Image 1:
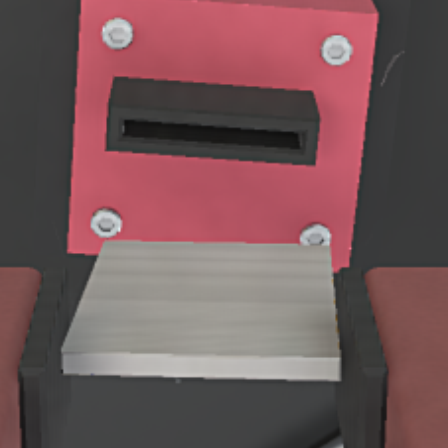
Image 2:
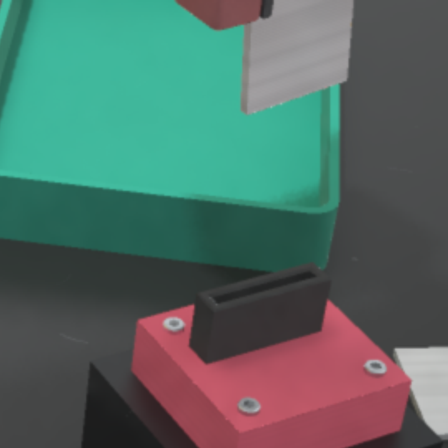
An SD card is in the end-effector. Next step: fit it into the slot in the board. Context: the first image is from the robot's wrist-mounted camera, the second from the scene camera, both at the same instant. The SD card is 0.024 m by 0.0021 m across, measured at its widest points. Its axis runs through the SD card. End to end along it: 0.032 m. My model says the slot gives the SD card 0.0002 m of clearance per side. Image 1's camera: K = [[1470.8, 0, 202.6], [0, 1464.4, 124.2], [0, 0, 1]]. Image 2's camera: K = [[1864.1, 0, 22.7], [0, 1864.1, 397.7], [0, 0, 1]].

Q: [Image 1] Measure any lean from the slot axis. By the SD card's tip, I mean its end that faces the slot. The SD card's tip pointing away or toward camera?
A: away
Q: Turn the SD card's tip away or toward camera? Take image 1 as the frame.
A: toward
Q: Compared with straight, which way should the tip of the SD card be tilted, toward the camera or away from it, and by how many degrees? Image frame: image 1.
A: Toward the camera, 5°
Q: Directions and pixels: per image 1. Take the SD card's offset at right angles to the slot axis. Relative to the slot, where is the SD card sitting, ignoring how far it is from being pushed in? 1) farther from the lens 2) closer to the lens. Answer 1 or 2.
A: 2
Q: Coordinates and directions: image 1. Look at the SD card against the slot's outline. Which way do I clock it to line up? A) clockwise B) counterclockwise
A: A
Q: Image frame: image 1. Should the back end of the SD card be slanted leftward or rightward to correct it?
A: It should be slanted rightward.
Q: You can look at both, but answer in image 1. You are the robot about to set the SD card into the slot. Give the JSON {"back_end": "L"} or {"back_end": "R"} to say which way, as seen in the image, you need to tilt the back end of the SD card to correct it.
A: {"back_end": "R"}
